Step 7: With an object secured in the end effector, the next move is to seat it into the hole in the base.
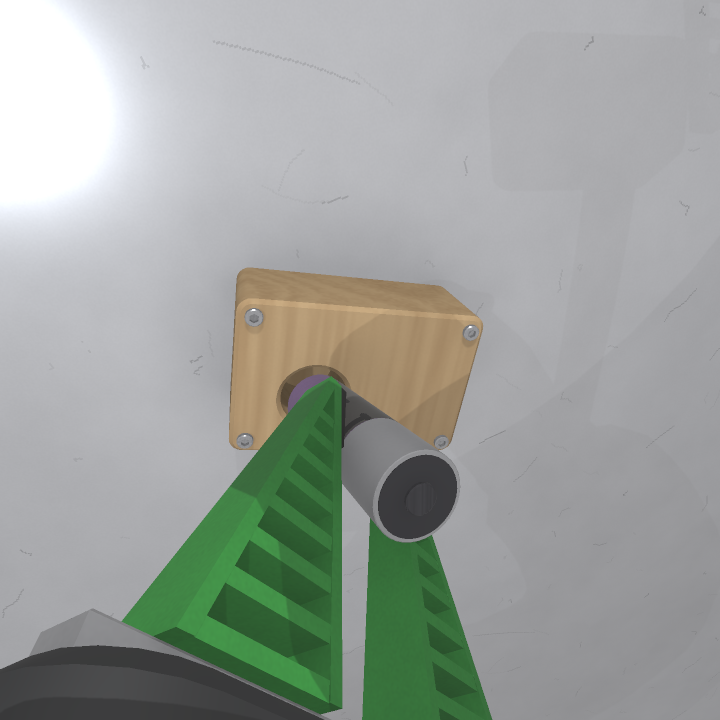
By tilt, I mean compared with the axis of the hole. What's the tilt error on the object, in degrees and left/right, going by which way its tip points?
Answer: 12.7° left
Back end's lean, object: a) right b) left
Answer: a
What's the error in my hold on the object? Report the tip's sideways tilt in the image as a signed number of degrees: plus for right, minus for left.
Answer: -12.7°
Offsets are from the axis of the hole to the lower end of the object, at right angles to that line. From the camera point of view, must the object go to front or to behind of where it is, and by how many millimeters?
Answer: To behind, 0.8 mm
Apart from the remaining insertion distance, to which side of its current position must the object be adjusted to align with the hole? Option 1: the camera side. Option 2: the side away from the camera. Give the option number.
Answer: 2
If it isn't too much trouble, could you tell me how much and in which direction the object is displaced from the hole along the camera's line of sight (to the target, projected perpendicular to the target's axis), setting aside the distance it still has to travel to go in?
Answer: 0.8 mm toward the camera
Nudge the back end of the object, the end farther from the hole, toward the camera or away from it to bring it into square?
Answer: Away from it
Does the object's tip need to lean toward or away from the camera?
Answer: It needs to lean toward the camera.
